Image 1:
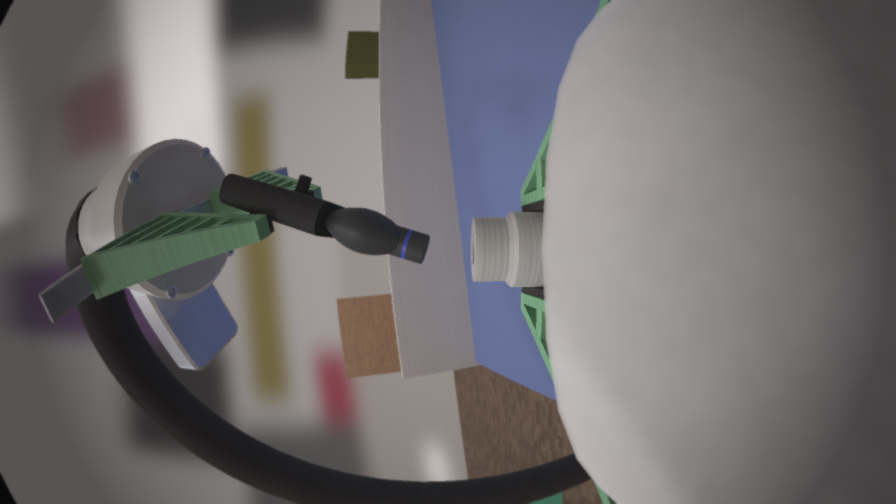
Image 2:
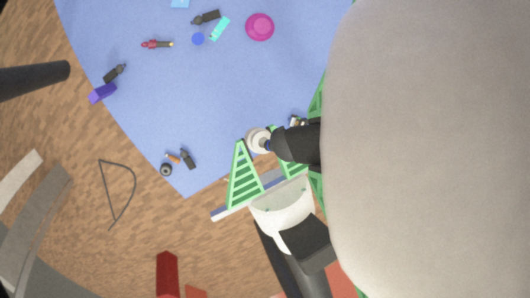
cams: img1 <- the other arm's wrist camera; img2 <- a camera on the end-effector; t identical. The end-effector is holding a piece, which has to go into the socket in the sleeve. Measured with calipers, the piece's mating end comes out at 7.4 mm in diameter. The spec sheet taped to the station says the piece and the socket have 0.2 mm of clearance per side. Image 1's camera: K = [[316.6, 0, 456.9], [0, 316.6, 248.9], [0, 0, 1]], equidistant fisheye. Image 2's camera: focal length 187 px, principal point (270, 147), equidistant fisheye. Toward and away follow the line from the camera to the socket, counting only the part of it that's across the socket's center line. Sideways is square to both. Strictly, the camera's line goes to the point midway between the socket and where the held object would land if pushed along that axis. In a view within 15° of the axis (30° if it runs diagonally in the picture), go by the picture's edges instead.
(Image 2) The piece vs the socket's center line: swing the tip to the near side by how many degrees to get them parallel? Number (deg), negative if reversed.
-9
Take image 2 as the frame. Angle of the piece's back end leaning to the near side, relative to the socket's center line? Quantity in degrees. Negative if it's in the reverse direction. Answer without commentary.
-9
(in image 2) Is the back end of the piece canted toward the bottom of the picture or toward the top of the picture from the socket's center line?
Up
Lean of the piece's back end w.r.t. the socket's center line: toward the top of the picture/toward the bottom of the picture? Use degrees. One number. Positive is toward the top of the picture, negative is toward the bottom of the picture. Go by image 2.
15
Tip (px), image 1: (425, 249)
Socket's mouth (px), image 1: (473, 249)
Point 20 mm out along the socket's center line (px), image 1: (390, 249)
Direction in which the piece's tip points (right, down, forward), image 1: [0.96, 0.29, -0.01]
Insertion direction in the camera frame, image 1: [1.00, 0.00, 0.03]
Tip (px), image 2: (268, 145)
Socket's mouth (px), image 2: (263, 142)
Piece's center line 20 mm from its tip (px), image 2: (288, 145)
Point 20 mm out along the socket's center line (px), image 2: (273, 147)
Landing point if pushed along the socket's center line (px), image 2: (263, 142)
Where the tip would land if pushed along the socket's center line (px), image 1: (473, 249)
